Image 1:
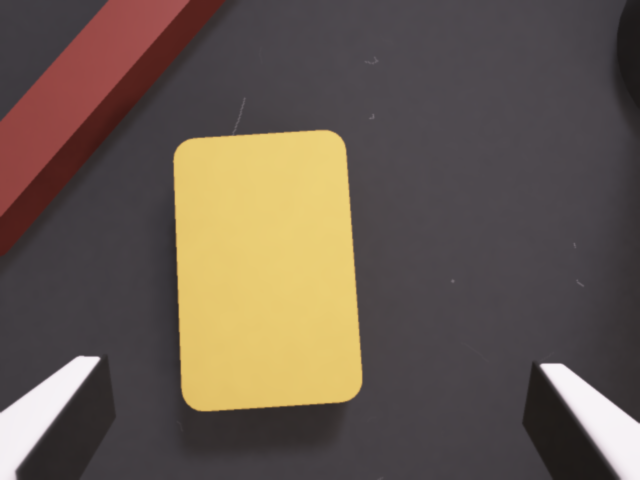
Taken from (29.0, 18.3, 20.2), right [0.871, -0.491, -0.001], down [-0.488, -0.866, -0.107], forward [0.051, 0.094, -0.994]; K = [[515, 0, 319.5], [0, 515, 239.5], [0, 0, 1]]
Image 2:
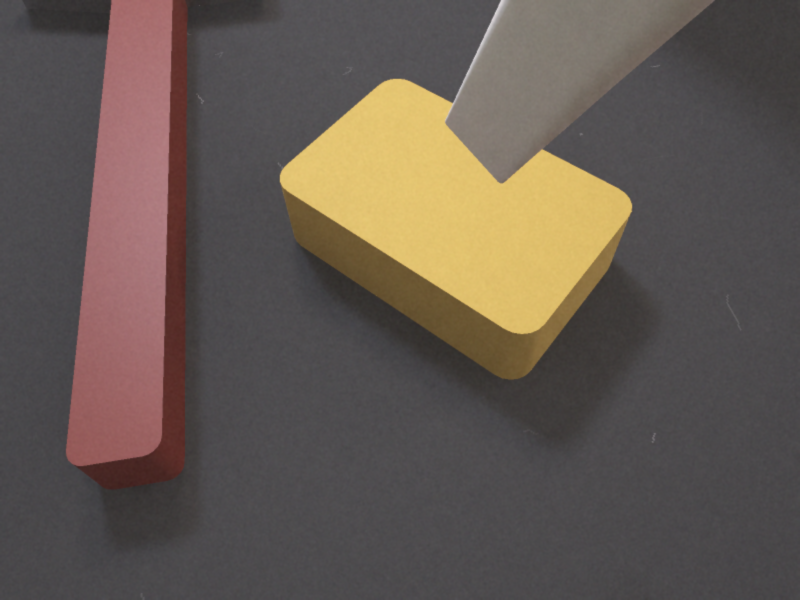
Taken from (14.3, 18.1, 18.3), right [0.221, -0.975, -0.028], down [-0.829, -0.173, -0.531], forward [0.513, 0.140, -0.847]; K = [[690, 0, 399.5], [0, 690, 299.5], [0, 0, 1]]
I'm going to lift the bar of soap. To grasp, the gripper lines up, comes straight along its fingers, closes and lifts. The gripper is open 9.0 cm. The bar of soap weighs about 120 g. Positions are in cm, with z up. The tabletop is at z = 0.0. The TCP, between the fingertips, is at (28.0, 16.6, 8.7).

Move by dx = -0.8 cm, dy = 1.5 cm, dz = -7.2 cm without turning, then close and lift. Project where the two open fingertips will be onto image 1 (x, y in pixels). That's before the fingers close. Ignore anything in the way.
(155, 324) and (406, 328)

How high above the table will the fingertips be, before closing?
1.5 cm

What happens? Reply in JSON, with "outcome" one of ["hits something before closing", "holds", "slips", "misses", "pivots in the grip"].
{"outcome": "holds"}

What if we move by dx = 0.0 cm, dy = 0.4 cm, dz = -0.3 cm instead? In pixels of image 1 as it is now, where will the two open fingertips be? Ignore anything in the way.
(110, 367) and (511, 373)

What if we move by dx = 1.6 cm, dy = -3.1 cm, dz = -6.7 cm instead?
(272, 408) and (535, 412)

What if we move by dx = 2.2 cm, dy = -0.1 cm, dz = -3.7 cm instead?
(231, 330) and (541, 334)

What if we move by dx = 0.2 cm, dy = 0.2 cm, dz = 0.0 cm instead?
(117, 372) and (530, 378)

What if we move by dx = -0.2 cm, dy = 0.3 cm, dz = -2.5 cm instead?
(139, 361) and (477, 366)

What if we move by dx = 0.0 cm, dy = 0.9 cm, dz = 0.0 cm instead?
(93, 348) and (504, 354)

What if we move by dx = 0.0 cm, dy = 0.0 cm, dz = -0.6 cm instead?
(123, 381) and (515, 387)

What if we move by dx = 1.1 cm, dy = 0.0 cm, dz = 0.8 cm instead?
(145, 365) and (590, 372)
